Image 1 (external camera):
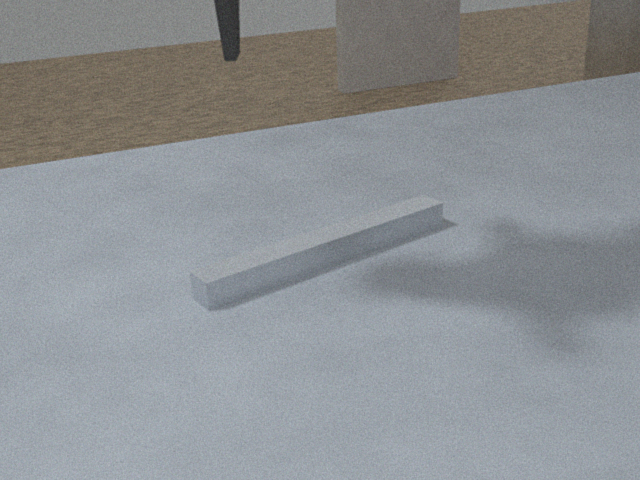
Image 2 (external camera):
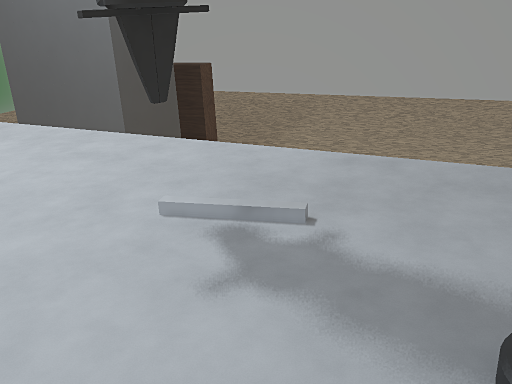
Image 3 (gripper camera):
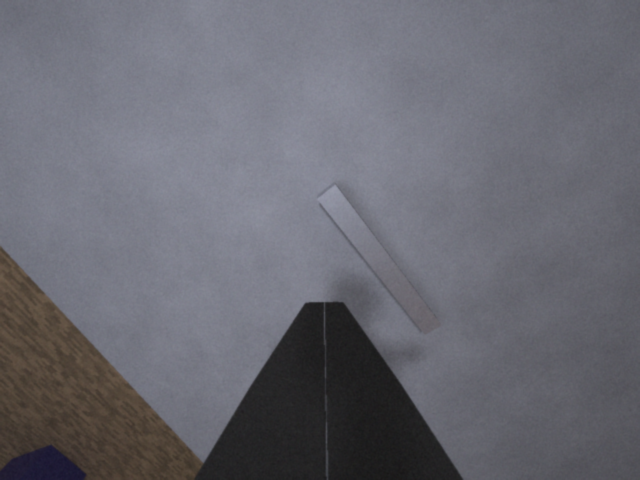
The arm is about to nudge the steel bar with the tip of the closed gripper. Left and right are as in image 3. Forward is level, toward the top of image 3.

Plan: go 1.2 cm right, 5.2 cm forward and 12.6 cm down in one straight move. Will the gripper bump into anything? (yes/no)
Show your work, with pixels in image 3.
Path of the gripper's tip: [324, 306] to [338, 153]
Height above the table: 12.0 cm to -0.6 cm
After 13.1 cm, a finger hits the table at [339, 153].
Answer: yes
